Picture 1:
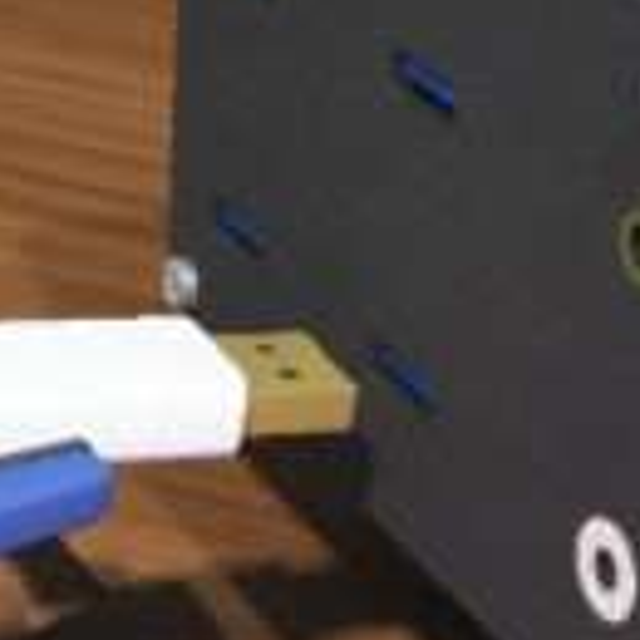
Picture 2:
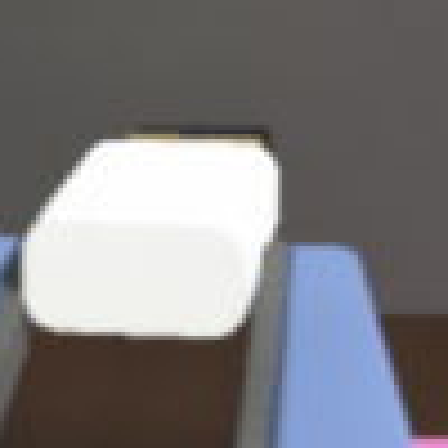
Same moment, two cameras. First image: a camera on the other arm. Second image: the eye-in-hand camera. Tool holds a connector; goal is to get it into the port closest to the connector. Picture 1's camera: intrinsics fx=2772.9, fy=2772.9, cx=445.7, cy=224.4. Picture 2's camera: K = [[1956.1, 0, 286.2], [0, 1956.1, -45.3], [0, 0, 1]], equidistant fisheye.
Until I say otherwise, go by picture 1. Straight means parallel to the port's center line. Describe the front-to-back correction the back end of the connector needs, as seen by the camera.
Leaning away from the camera
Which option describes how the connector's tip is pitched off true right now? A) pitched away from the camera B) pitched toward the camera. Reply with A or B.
A
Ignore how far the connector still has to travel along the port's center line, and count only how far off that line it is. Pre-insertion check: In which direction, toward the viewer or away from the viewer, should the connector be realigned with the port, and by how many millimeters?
Away from the viewer, 1.0 mm
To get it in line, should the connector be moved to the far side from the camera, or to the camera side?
To the far side from the camera, 1.0 mm.
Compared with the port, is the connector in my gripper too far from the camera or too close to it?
It's too close to the camera.
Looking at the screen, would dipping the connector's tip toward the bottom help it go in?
No
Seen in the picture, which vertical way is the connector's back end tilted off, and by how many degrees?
Up, 6°
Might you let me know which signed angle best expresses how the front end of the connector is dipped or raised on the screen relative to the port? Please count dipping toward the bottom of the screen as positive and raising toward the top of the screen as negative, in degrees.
+6°
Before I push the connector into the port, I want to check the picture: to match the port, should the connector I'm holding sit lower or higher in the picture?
lower
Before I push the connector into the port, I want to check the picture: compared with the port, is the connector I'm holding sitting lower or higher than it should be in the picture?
higher
